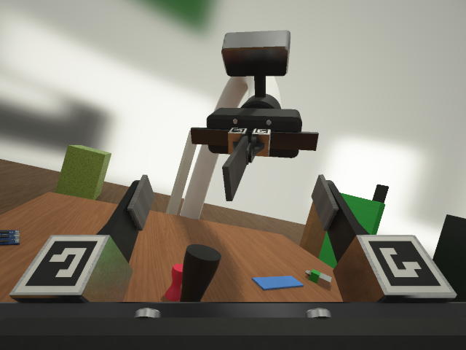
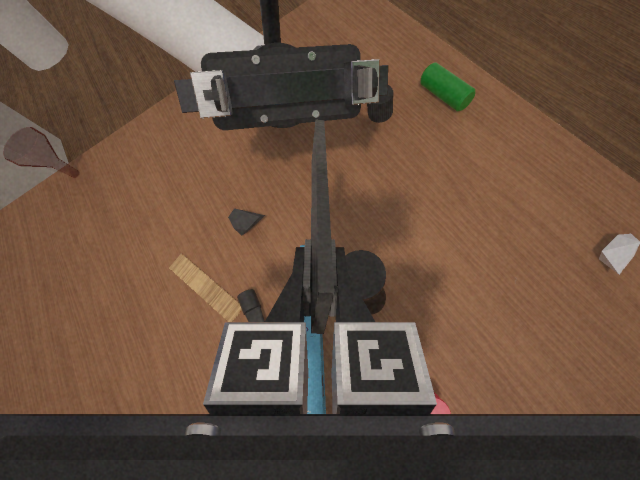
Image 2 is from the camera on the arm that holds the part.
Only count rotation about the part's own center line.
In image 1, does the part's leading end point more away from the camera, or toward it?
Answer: Toward
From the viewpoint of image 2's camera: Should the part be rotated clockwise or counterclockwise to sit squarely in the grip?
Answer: Counterclockwise
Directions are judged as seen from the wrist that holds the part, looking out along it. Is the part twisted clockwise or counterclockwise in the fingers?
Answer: Clockwise
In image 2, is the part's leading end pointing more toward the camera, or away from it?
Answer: Away
